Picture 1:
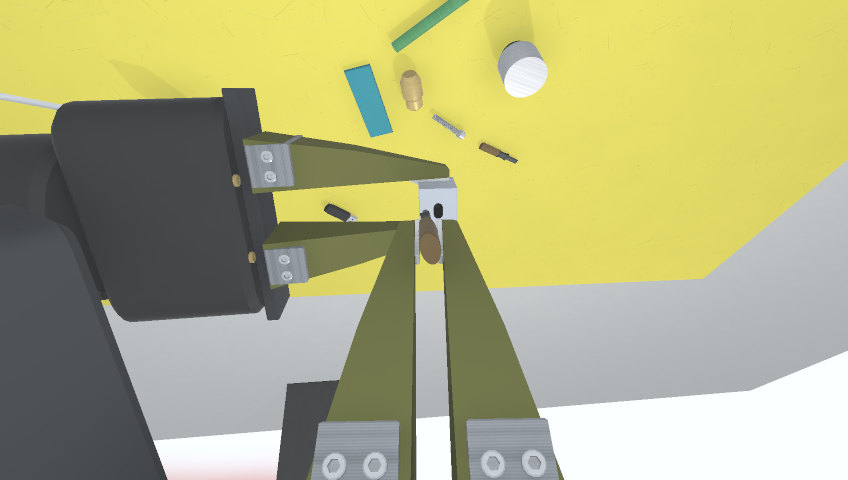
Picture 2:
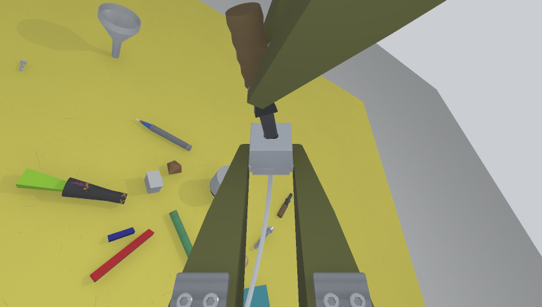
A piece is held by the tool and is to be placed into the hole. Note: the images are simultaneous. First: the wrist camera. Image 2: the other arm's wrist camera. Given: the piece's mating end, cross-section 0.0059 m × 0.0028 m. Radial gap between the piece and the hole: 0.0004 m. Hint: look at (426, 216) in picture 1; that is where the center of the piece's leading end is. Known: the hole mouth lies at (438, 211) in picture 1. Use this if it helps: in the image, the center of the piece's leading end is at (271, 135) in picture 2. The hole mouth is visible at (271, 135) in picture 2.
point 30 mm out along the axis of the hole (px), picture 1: (442, 235)
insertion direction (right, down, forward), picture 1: [-0.02, -0.36, 0.93]
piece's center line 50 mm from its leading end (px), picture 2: (246, 25)
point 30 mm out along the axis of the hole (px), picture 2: (271, 86)
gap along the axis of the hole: 7 mm
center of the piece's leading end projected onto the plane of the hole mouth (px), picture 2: (271, 144)
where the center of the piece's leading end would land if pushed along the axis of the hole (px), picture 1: (426, 211)
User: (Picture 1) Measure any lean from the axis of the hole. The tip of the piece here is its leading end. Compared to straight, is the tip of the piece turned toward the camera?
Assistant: No
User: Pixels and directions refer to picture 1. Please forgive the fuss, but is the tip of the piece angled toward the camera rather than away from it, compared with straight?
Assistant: No
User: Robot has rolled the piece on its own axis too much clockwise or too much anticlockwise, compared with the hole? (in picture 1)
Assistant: anticlockwise
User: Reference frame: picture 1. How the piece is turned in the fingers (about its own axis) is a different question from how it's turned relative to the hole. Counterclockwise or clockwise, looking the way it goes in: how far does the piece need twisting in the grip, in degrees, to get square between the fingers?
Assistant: clockwise, 13 degrees
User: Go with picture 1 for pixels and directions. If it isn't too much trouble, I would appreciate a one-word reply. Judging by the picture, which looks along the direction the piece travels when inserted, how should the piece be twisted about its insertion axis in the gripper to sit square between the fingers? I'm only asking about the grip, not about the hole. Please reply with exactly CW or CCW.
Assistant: CW
